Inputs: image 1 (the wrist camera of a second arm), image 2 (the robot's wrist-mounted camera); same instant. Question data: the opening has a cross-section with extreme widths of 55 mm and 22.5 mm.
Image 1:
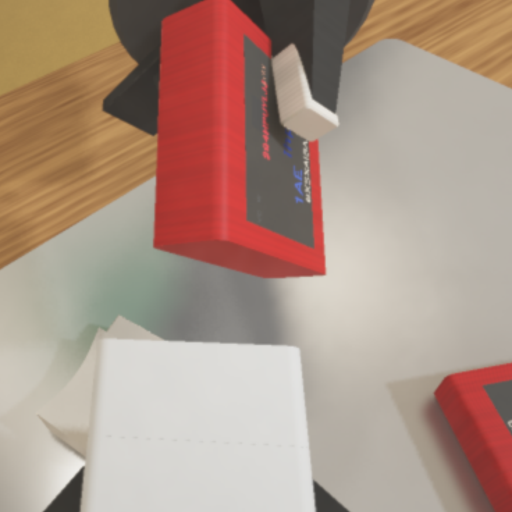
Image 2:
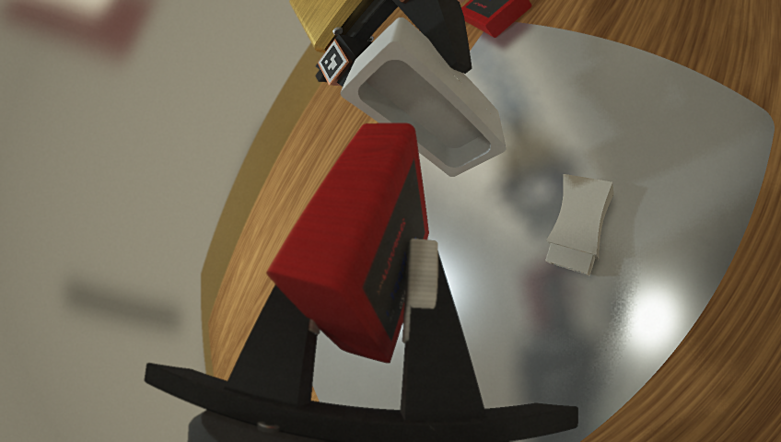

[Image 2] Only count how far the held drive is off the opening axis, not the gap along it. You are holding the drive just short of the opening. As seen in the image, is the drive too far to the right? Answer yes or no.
No
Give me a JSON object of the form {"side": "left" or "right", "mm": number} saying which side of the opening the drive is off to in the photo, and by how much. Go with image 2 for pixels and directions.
{"side": "left", "mm": 8.4}
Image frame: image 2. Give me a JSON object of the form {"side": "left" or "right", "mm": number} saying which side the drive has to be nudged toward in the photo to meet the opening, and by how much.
{"side": "right", "mm": 8.4}
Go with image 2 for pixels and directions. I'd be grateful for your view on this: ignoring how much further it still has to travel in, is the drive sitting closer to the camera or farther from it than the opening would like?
farther
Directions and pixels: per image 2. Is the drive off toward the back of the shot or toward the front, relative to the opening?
Toward the back
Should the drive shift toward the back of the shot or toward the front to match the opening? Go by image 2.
Toward the front
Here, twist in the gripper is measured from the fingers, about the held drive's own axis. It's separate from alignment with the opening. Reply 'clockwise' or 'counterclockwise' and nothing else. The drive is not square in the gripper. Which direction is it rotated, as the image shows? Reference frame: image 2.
counterclockwise
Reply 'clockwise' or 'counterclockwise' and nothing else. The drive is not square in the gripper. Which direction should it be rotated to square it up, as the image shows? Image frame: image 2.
clockwise
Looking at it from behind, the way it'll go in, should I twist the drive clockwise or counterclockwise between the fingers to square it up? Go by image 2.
clockwise
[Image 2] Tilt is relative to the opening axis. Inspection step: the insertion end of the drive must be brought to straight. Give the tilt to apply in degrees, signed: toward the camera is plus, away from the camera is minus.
9°
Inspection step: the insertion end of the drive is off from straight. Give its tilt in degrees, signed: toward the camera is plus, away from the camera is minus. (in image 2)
-9°
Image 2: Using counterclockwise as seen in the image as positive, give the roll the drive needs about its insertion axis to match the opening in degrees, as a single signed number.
36
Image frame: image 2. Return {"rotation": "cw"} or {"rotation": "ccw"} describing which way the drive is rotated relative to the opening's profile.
{"rotation": "cw"}
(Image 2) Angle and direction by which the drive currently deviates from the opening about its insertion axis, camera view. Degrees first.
36° clockwise
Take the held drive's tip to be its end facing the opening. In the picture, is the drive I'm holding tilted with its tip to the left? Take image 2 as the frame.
No
